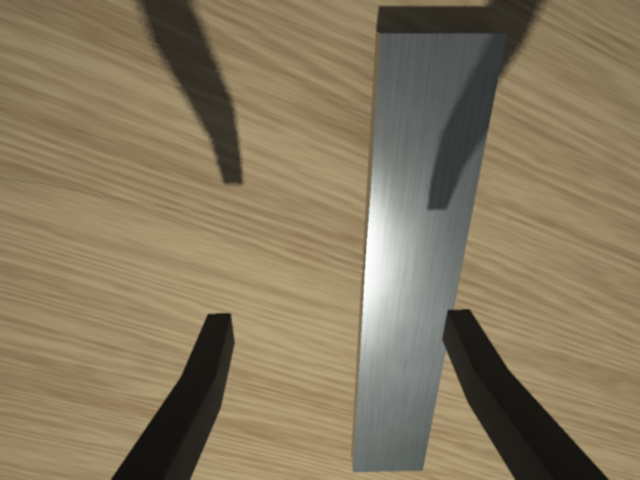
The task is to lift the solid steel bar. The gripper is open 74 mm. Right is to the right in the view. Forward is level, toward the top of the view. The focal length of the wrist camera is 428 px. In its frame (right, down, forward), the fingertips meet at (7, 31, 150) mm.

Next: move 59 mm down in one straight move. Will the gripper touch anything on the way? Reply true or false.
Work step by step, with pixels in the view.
Path of the gripper's tip: (339, 327) to (331, 244)
Height above the table: 60 mm to 1 mm
After 48 mm, a finger hits the solid steel bar at (433, 241).
Answer: true

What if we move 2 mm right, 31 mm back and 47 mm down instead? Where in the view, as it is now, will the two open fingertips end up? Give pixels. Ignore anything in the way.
(259, 313) and (413, 311)

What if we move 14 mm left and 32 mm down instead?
(210, 277) and (389, 275)
